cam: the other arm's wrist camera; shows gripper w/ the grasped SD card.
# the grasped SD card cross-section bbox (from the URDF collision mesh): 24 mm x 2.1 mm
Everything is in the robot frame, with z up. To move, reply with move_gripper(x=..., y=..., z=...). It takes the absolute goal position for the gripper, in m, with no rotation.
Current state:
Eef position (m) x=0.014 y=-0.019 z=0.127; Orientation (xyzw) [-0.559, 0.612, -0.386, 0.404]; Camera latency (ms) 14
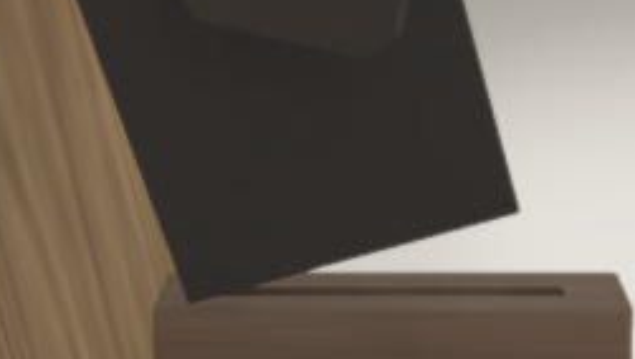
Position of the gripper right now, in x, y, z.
x=0.014 y=-0.019 z=0.127
